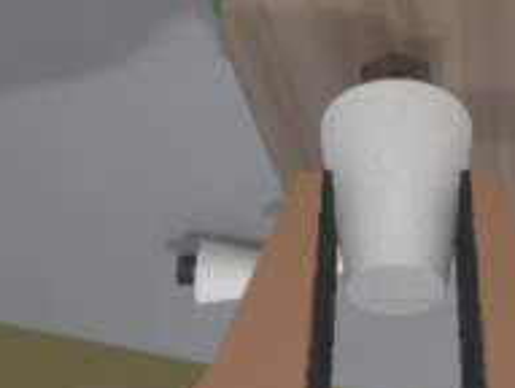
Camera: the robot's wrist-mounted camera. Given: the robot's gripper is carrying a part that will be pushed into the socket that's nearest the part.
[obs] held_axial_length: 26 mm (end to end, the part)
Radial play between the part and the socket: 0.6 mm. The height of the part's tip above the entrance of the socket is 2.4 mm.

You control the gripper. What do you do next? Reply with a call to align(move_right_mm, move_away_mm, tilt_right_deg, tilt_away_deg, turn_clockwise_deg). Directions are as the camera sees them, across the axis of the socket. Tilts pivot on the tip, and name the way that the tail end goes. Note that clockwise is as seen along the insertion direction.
align(0.0, -0.2, 0, 0, -7)
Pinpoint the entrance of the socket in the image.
(396, 79)
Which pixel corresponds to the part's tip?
(396, 94)
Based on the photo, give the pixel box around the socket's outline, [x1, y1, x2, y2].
[359, 51, 432, 104]
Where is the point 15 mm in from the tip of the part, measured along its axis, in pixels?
(396, 199)
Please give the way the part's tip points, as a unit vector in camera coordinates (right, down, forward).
[0.01, -0.81, 0.59]
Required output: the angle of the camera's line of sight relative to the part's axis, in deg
47
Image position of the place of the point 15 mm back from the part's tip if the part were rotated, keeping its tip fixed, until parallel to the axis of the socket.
(396, 199)
